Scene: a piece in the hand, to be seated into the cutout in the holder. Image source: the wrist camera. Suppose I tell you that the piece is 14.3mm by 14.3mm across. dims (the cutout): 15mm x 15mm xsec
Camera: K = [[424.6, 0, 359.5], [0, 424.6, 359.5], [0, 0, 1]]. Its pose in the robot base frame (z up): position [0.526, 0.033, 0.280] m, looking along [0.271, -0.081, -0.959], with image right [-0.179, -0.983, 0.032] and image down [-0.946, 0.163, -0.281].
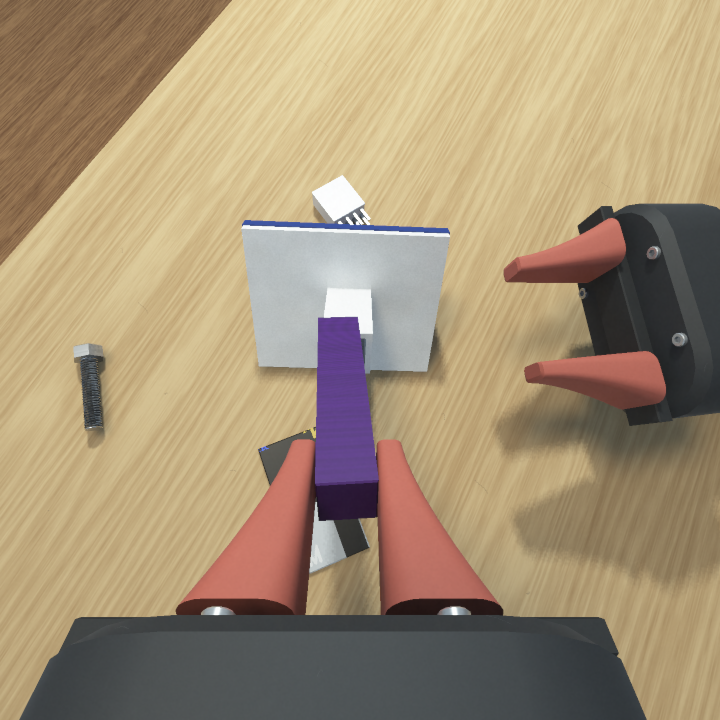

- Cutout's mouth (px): [346, 353]
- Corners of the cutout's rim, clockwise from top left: [328, 337], [366, 338], [364, 368], [328, 367]
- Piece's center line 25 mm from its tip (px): [340, 374]
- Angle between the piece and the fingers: 4°
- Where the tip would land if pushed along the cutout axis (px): [339, 324]
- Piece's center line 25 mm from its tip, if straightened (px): [335, 374]
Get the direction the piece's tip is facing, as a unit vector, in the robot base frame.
[0.79, -0.09, -0.61]
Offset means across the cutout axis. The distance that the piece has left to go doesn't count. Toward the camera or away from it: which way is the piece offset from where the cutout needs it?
Toward
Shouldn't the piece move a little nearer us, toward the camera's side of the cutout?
No
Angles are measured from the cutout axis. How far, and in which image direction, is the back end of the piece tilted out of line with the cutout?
4° to the right
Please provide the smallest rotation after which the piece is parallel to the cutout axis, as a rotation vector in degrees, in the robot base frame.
[-2, 0, -3]
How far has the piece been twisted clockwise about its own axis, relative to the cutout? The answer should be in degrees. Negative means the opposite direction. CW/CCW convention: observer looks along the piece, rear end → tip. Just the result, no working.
-2
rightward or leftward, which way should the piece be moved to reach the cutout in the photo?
rightward
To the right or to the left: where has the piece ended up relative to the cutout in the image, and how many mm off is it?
To the left, 4 mm
